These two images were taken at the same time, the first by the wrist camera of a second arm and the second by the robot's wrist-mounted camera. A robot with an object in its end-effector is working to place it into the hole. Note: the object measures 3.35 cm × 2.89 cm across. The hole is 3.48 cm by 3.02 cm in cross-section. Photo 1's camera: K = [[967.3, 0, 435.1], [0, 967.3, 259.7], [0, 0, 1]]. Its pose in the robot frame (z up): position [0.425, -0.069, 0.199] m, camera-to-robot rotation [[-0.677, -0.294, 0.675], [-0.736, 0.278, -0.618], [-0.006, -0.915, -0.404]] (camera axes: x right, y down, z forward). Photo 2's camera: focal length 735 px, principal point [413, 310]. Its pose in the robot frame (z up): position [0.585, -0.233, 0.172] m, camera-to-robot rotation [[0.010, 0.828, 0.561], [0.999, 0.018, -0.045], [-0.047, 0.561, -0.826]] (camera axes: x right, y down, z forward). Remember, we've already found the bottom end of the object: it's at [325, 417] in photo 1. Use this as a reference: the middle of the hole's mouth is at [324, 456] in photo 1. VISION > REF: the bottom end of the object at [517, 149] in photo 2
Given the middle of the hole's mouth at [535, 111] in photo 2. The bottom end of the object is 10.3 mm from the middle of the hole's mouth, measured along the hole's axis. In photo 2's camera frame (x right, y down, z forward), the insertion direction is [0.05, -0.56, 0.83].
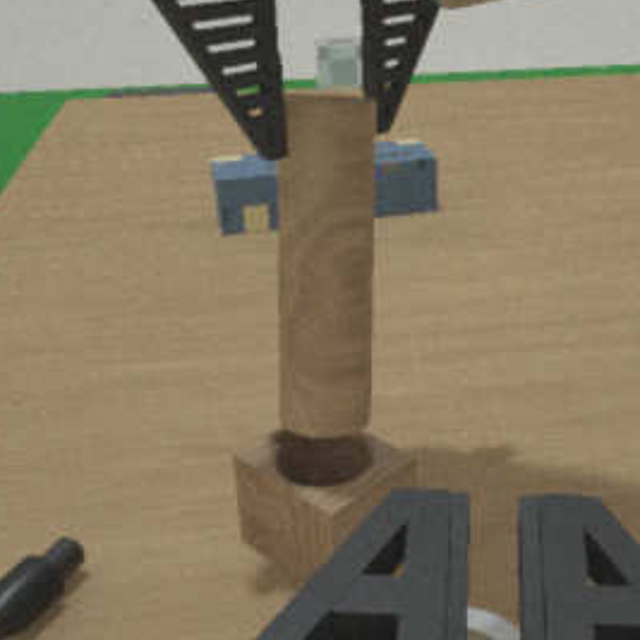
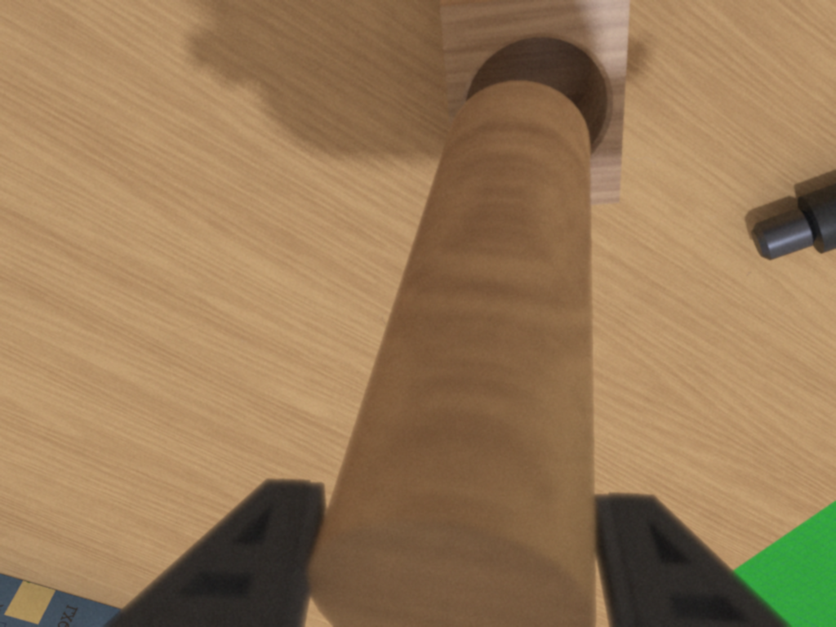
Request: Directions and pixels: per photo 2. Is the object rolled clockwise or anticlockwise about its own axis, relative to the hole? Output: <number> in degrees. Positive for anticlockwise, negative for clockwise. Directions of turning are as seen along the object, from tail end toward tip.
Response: -7

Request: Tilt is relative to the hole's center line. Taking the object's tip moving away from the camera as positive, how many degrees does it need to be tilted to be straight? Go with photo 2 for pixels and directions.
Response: 3°

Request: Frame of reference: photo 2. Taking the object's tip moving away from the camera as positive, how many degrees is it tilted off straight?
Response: -3°

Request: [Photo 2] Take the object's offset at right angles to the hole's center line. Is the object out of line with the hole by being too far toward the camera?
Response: No
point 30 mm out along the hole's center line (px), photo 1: [319, 374]
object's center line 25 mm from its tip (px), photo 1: [325, 344]
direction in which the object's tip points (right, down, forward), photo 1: [-0.03, 0.97, 0.26]
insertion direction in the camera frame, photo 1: [0.01, 0.91, 0.40]
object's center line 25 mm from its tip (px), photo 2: [507, 213]
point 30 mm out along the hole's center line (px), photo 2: [551, 168]
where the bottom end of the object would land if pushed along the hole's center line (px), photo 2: [514, 131]
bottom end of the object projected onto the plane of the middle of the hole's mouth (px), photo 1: [327, 444]

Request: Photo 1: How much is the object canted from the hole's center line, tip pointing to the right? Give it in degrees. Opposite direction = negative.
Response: -3
